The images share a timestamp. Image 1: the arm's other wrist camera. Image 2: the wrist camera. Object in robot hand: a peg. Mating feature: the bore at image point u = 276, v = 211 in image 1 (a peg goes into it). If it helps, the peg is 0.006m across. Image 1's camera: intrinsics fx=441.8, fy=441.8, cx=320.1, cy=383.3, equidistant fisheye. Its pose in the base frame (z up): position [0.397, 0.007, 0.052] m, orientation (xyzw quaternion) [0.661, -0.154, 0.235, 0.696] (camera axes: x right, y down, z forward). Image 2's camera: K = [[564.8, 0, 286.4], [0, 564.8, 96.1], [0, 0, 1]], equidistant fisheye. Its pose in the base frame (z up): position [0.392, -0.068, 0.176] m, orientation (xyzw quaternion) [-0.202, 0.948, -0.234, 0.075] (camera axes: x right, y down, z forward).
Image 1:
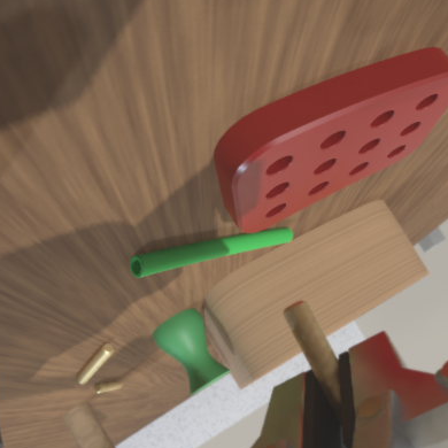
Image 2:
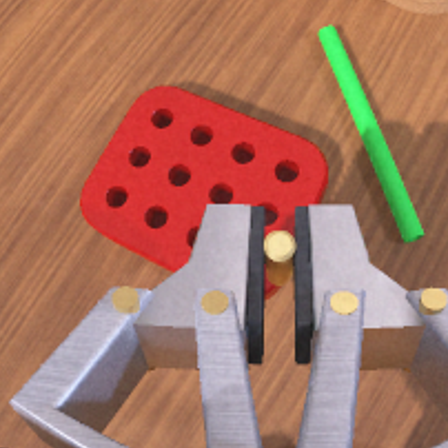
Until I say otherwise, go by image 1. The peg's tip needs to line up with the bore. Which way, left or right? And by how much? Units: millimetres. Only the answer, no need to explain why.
Right, 9.2 mm
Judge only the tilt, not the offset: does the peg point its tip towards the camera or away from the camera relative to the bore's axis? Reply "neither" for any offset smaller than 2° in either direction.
neither
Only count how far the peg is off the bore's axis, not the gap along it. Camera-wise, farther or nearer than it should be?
Nearer
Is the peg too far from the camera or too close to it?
Too close to the camera, by 37.6 mm.
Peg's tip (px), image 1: [292, 305]
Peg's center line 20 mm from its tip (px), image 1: [336, 386]
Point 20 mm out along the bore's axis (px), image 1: [310, 264]
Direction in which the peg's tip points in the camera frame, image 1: [-0.47, -0.88, -0.08]
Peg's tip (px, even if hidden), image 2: [279, 274]
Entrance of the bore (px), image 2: [287, 170]
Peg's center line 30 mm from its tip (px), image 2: [279, 248]
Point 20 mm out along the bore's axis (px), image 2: [283, 145]
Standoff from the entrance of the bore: 31.8 mm
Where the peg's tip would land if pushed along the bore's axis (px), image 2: [286, 293]
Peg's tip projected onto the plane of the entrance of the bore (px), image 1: [220, 189]
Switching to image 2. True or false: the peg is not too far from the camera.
True
